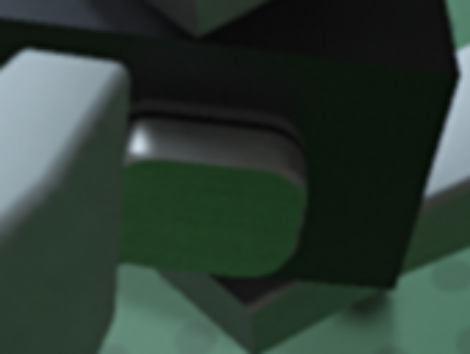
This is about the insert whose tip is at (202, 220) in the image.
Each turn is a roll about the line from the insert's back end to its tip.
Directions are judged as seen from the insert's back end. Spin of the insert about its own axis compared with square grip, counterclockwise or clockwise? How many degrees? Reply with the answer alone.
counterclockwise, 16°
